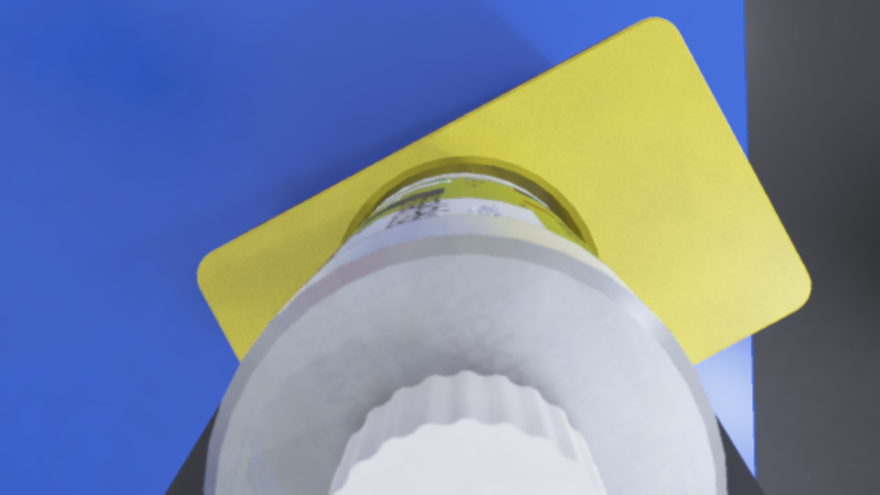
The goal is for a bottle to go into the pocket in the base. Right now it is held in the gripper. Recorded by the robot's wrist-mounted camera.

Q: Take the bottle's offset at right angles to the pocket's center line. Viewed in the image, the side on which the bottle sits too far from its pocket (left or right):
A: Left

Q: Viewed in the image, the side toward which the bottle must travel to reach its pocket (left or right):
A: Right

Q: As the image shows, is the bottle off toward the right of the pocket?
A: No
